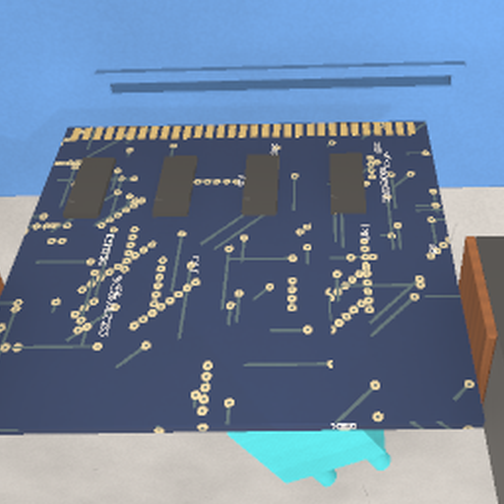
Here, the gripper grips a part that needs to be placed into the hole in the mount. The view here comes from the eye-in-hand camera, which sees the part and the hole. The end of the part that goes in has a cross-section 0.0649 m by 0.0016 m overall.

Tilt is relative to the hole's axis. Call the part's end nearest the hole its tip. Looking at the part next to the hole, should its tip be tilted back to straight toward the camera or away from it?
Its tip should be tilted back away from the camera.
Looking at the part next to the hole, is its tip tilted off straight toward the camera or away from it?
Its tip is tilted off toward the camera.
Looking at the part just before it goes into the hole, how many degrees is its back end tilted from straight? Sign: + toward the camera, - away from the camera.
-2°
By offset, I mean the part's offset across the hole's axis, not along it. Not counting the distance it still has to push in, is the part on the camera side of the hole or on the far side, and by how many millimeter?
On the far side, 2.4 mm.
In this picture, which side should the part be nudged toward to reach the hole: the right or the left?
It should be nudged toward the right.
